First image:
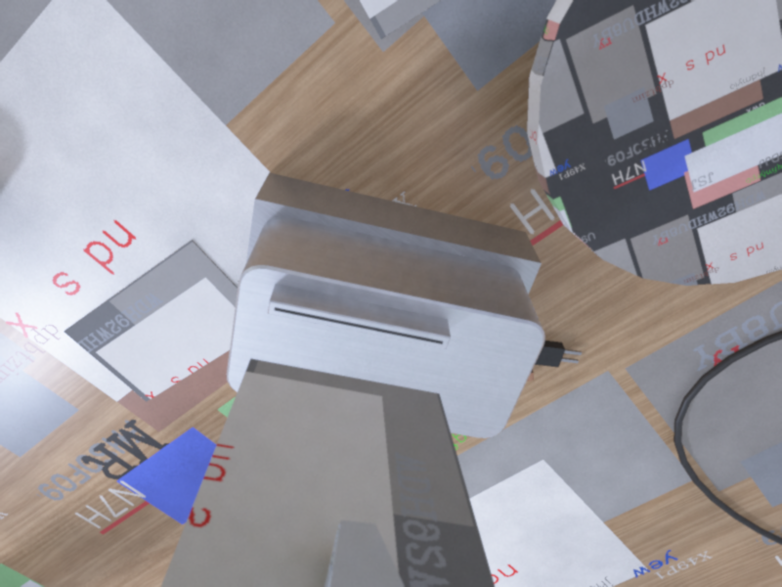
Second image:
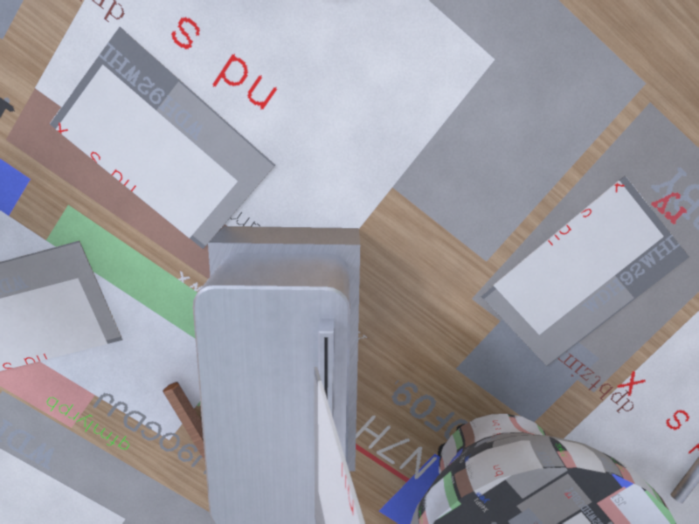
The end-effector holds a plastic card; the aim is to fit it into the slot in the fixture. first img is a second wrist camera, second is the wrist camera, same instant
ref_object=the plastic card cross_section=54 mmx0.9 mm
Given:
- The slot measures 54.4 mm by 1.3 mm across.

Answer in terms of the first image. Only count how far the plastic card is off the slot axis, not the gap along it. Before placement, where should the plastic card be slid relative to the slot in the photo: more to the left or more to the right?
It should be slid more to the right.

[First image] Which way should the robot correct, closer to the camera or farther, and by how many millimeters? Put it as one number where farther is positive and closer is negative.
-1.8 mm

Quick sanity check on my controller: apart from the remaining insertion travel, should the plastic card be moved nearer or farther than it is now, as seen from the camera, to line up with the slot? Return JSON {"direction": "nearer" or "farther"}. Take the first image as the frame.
{"direction": "nearer"}

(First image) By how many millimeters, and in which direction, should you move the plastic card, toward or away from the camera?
1.8 mm toward the camera

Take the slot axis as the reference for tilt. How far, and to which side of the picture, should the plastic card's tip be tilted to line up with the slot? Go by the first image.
2° to the right

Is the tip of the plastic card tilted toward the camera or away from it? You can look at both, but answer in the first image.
away
